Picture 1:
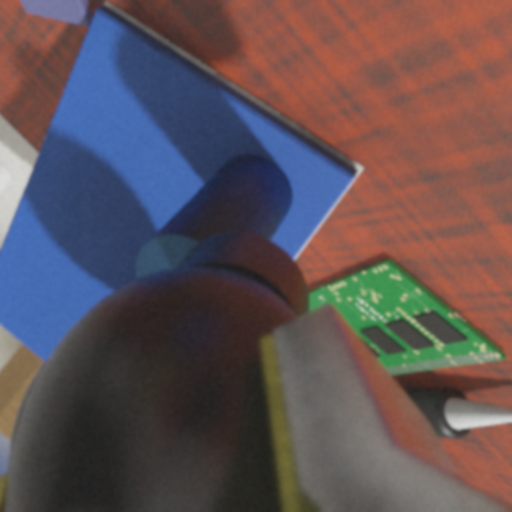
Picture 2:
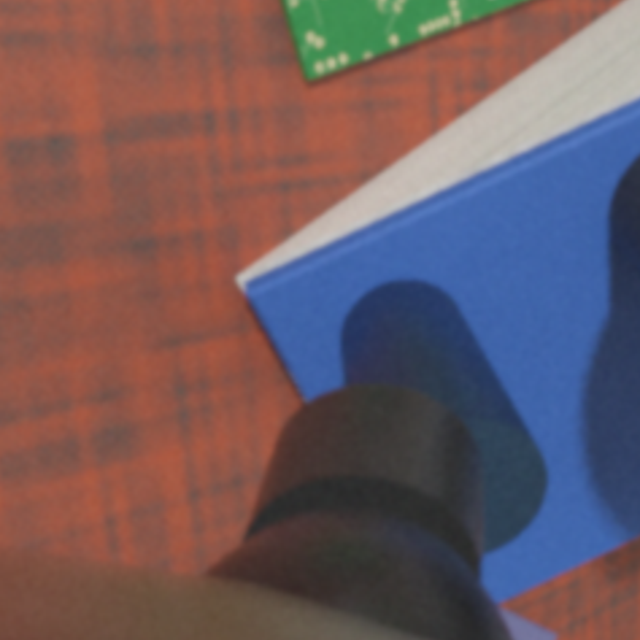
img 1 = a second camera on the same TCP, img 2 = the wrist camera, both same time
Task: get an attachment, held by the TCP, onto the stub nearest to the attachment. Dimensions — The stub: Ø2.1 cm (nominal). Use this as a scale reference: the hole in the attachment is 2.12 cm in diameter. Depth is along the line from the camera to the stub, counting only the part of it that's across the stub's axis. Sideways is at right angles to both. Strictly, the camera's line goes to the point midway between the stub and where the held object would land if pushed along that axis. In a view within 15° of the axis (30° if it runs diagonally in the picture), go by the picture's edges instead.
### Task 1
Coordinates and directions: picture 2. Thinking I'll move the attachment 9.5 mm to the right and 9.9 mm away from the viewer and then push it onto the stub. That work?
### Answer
No. Tilt the attachment's back end 16° to the right, pivoting on its leading end. Then make that move, and guide it straight on.

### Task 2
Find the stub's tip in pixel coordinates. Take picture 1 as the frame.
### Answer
(181, 282)

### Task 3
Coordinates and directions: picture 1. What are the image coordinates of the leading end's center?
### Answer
(240, 297)

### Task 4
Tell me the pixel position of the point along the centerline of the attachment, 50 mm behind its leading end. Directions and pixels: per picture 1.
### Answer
(166, 474)

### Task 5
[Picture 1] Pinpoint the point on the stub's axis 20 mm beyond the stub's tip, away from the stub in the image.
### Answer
(134, 342)

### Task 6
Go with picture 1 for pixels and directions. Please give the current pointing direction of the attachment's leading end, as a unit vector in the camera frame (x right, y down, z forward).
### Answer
[0.25, -0.12, 0.96]

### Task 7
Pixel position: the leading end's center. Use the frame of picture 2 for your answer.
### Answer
(378, 472)

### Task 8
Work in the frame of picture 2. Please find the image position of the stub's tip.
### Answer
(468, 491)

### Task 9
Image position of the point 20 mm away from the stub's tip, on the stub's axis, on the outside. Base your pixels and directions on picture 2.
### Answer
(511, 591)

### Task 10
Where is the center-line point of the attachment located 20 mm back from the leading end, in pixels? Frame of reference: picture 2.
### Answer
(357, 590)

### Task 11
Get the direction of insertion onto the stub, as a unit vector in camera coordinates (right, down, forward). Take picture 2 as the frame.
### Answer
[-0.23, -0.44, 0.87]

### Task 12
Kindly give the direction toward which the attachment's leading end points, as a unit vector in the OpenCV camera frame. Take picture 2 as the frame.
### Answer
[0.04, -0.50, 0.87]

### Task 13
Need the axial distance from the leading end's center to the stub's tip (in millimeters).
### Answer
3.6 mm

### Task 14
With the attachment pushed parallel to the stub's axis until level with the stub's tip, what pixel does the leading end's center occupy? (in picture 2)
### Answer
(373, 457)

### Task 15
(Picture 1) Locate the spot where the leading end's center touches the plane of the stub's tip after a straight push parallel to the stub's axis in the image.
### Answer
(246, 287)

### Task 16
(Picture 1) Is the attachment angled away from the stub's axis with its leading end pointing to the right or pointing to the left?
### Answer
left

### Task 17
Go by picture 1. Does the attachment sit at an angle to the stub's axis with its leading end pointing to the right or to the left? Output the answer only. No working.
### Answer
left

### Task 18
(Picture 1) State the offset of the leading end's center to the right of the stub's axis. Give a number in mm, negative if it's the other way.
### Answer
10.7

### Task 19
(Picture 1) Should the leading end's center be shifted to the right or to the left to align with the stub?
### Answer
left

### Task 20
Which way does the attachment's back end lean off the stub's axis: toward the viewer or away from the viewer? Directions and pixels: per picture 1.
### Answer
toward

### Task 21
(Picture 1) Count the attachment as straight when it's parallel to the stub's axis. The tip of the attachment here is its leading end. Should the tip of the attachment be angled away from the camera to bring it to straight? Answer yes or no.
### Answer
no
